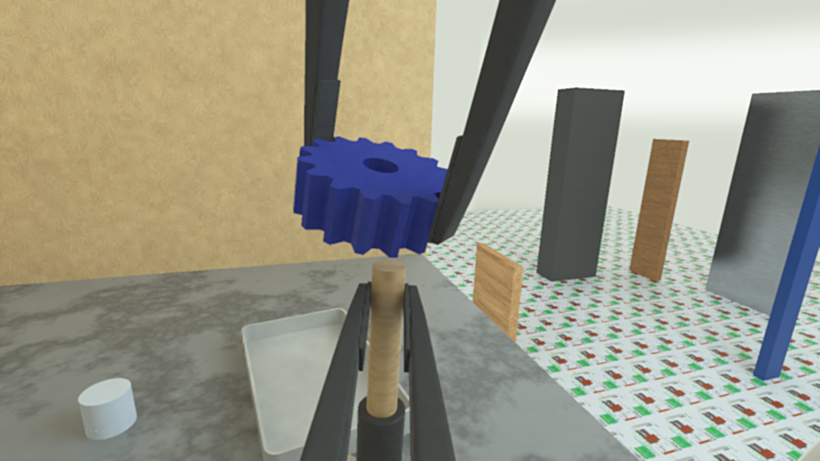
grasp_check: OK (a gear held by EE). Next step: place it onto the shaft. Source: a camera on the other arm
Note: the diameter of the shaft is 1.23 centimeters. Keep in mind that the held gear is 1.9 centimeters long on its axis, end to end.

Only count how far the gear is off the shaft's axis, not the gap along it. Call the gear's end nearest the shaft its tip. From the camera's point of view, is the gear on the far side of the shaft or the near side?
The far side

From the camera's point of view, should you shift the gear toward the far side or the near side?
The near side

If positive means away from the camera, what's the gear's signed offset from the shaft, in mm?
+4 mm

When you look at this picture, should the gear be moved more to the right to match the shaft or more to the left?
right

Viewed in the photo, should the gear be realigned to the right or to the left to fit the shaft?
Right

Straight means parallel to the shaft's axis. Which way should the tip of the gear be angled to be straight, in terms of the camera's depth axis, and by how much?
Toward the camera, 14°

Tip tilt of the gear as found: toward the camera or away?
As found, the tip is tilted 14° away from the camera.

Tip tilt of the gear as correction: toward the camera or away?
As correction, the tip should be tilted 14° toward the camera.

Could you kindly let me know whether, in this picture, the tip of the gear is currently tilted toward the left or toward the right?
The tip is tilted toward the left.
